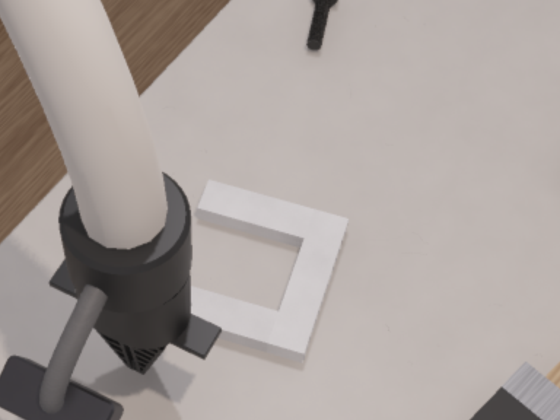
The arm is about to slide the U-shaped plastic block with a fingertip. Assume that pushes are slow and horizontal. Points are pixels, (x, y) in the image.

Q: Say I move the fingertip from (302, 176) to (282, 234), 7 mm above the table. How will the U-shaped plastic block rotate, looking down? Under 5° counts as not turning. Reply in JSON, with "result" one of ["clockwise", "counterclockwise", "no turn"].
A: {"result": "no turn"}
